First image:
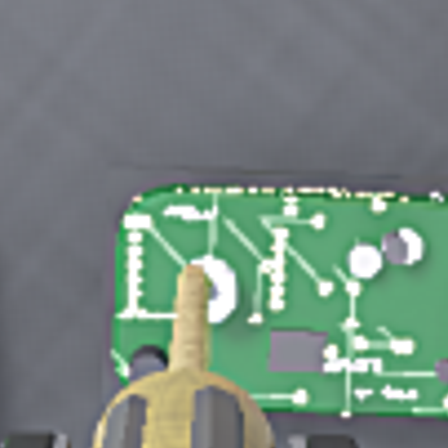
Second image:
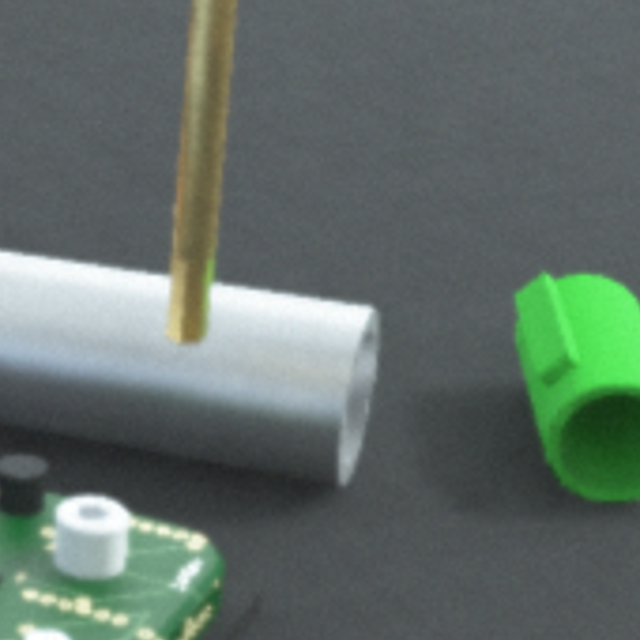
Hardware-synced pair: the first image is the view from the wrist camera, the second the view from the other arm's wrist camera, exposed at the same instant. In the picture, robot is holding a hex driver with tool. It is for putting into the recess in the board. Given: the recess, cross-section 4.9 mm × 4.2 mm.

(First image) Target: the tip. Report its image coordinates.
(195, 277)
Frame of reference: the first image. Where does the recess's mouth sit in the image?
(208, 296)
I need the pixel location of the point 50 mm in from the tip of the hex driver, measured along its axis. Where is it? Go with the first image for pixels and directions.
(187, 396)
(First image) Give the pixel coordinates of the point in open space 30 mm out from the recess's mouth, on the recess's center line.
(205, 356)
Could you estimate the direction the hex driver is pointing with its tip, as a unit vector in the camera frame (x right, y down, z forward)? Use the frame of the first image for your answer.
[-0.03, -0.20, 0.98]
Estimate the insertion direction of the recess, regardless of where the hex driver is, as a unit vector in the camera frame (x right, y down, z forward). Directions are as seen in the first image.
[-0.03, -0.20, 0.98]
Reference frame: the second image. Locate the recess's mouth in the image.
(92, 512)
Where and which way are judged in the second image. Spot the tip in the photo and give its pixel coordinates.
(186, 338)
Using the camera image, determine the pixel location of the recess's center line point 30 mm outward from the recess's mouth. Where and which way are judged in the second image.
(107, 275)
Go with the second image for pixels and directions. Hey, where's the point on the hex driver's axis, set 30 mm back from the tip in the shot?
(207, 80)
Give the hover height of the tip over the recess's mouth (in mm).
23.6 mm
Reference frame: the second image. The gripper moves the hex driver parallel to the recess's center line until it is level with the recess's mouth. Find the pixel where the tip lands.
(171, 524)
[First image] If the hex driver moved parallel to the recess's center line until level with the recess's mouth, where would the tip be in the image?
(197, 236)
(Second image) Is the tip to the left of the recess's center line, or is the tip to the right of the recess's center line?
right
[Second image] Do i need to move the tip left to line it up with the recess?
yes
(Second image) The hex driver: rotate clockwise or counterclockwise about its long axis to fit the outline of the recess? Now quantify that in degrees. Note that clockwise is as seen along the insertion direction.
Unclear from this view: somewhere between 13° clockwise and 21° counterclockwise. I'd look again from closer, or from another side.
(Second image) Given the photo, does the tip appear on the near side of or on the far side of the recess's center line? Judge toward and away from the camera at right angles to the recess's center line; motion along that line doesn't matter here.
near side
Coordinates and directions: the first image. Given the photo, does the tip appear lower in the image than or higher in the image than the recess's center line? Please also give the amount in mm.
higher, 9.2 mm
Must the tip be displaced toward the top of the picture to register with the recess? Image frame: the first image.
no
